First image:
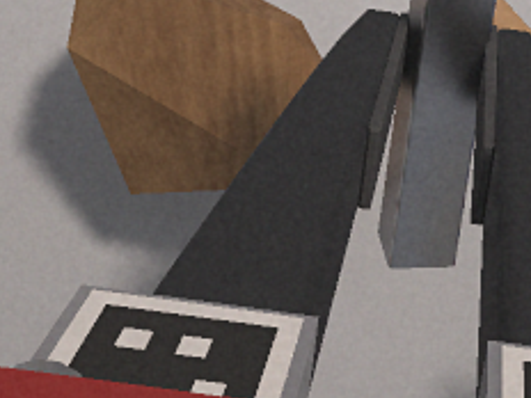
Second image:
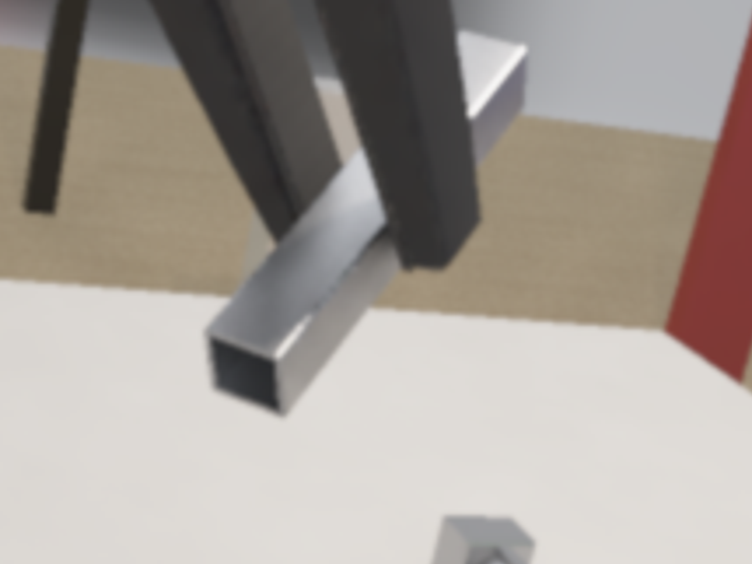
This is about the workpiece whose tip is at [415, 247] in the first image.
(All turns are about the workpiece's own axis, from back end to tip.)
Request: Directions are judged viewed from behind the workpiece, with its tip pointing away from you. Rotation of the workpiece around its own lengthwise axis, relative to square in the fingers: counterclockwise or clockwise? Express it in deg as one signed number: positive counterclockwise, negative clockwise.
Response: +16
